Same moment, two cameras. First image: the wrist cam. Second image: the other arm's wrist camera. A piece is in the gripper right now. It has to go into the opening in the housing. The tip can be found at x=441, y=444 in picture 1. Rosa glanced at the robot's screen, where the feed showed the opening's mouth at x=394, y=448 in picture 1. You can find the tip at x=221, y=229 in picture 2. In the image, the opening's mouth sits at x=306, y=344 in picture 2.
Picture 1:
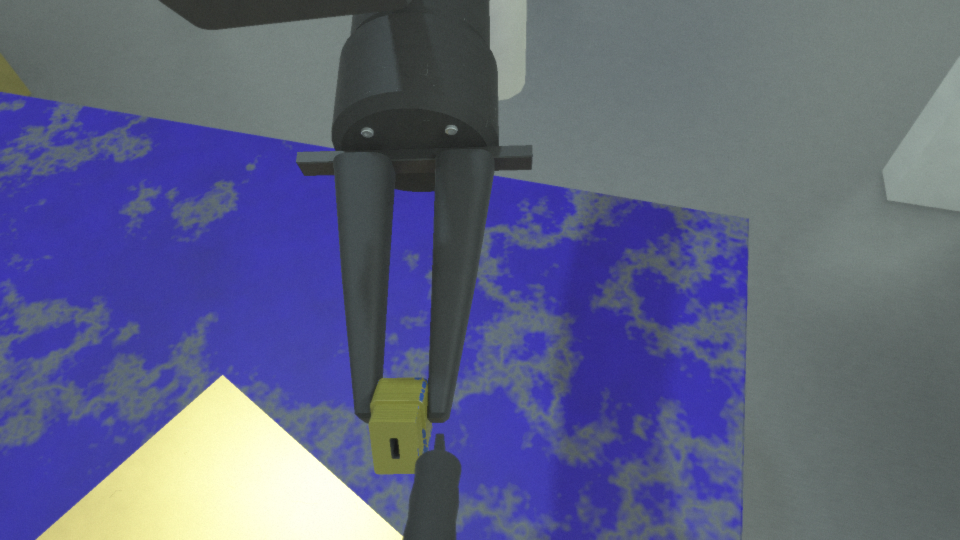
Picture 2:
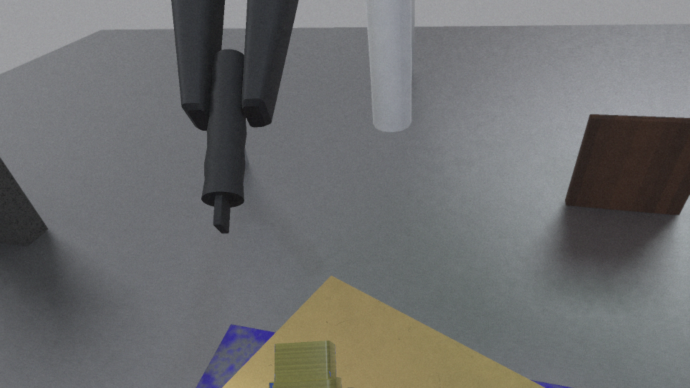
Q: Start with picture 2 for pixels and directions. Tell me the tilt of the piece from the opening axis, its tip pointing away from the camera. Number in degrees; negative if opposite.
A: -1.2

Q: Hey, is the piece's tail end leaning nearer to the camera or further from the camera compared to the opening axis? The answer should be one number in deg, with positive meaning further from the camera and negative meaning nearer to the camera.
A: 1.2
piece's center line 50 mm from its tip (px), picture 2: x=229, y=83
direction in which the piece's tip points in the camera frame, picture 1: [0.02, -0.40, 0.92]
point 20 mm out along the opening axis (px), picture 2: x=305, y=278

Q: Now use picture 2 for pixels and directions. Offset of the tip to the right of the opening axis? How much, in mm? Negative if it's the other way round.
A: -25.1

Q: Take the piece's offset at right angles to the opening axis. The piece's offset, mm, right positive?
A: -25.1 mm
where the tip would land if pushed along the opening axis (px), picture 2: x=214, y=343

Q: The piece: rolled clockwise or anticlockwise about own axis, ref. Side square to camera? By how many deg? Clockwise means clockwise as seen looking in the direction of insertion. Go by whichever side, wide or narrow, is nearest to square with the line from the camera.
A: clockwise, 18.5°
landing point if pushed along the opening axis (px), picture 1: x=450, y=382
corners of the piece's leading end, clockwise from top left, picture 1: x=435, y=432, x=444, y=432, x=446, y=456, x=438, y=456
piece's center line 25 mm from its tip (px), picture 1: x=432, y=518

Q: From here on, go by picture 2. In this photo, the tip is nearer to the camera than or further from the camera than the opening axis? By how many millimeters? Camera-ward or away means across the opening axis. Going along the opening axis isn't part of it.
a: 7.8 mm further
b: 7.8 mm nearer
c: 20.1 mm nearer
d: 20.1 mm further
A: c

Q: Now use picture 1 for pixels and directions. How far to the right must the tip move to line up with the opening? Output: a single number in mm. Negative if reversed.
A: -13.1

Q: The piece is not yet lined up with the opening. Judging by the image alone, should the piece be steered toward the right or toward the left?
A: Toward the left
